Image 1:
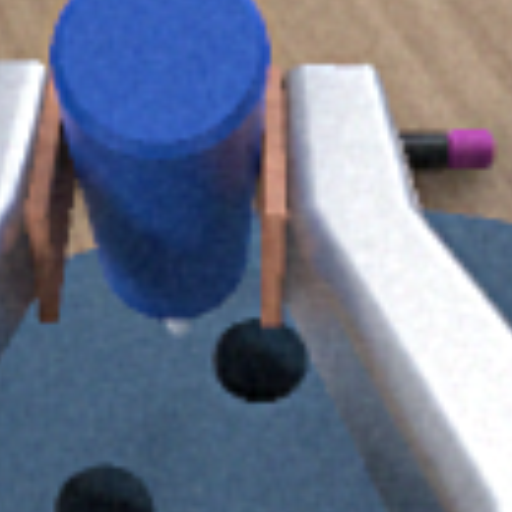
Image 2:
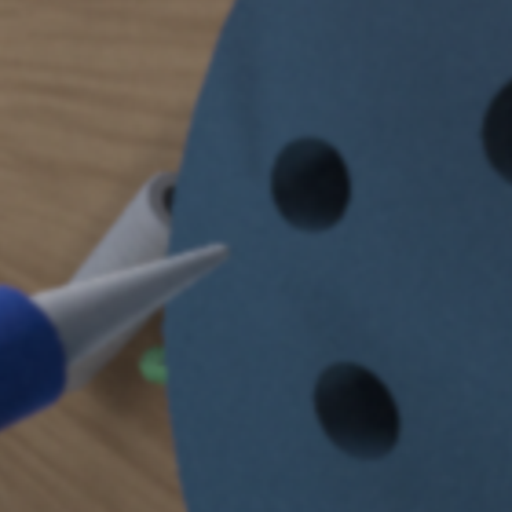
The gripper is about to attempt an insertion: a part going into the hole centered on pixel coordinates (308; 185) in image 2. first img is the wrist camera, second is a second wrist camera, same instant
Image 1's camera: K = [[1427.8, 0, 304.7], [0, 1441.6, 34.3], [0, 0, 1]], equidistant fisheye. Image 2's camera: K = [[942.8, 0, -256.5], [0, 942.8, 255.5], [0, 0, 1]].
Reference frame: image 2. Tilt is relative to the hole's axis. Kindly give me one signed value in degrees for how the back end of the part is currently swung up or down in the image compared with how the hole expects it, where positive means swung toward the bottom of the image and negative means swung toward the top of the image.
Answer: +11°
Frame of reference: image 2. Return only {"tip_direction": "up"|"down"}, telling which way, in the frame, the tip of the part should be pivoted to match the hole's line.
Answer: {"tip_direction": "down"}
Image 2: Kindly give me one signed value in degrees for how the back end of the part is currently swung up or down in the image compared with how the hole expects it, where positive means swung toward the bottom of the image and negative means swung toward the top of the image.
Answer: +11°
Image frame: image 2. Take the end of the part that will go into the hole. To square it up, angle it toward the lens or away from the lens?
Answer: Toward the lens
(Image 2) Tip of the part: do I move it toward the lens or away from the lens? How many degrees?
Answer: Toward the lens, 12°
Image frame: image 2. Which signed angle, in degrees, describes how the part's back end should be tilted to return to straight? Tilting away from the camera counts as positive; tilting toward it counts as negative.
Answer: +12°
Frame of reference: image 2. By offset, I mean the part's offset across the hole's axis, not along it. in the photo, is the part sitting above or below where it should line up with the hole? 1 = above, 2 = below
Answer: 2
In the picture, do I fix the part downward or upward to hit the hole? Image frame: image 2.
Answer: Fix it upward in the picture.
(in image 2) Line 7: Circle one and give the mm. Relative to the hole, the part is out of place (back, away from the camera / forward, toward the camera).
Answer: Back, away from the camera, 9 mm
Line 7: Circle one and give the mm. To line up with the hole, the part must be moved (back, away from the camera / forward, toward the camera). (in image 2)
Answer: Forward, toward the camera, 9 mm
